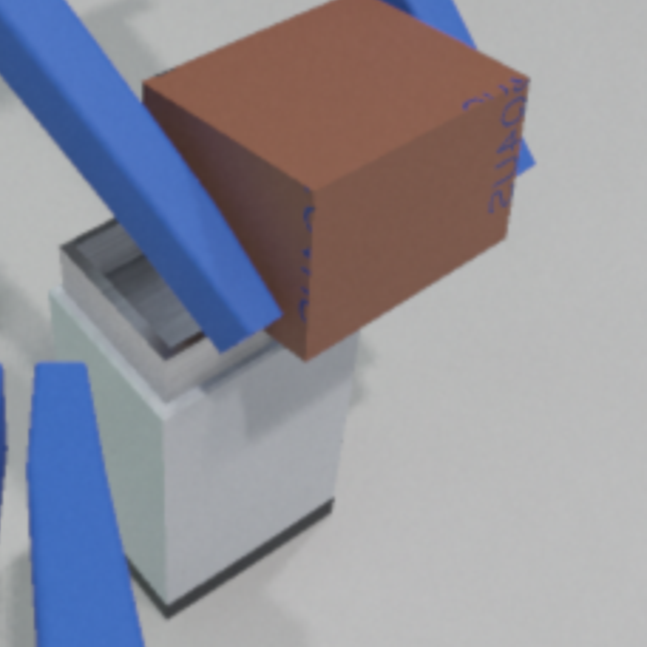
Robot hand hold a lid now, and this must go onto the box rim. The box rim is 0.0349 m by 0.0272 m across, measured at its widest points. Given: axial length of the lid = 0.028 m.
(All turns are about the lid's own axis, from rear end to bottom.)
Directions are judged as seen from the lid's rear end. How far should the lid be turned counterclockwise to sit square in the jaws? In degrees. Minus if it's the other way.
-3

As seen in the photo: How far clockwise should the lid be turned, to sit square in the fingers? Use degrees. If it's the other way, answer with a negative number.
+3

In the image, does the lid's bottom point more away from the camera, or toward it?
Away

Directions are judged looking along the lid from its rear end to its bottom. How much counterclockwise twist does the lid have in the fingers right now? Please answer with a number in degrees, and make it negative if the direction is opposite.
+3
